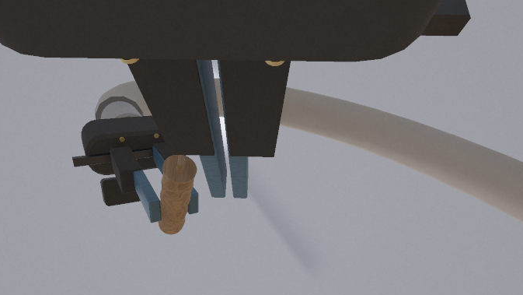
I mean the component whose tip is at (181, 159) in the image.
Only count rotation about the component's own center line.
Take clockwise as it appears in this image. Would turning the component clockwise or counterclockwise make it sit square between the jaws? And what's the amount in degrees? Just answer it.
counterclockwise, 22°
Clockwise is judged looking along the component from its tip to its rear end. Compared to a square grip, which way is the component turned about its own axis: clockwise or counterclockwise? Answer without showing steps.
clockwise
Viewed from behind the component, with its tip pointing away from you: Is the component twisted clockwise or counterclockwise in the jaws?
counterclockwise
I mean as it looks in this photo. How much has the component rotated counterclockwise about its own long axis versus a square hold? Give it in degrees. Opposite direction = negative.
-22
